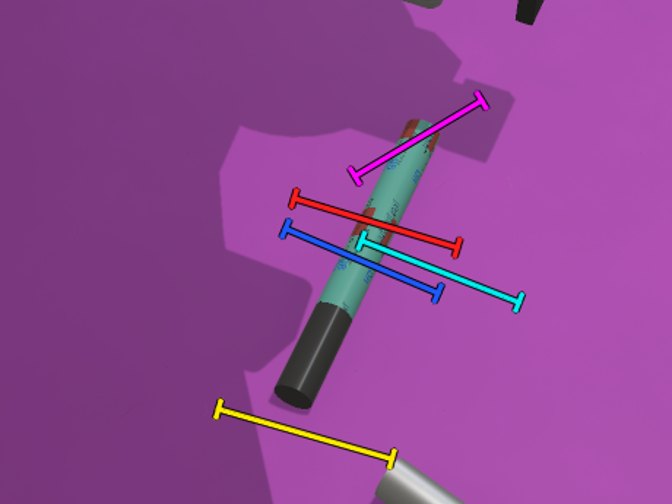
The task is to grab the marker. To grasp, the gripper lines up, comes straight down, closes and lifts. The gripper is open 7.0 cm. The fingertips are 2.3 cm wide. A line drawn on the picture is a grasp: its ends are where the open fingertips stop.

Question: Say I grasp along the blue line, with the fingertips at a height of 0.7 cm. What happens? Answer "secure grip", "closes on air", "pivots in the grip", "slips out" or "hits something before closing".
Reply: secure grip
